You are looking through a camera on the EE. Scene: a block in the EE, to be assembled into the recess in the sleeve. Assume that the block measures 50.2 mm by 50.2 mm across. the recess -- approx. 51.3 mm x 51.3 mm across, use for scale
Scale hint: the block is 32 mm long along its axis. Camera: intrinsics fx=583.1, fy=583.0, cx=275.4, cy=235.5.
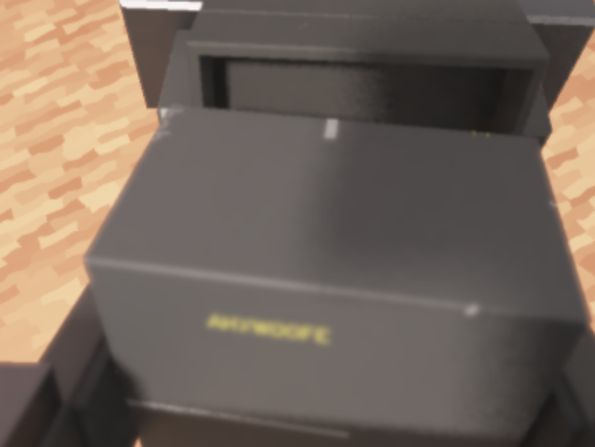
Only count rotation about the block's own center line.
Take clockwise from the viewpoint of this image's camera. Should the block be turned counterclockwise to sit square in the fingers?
Yes
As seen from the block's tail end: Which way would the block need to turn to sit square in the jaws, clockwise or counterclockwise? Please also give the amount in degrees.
Counterclockwise, 3°
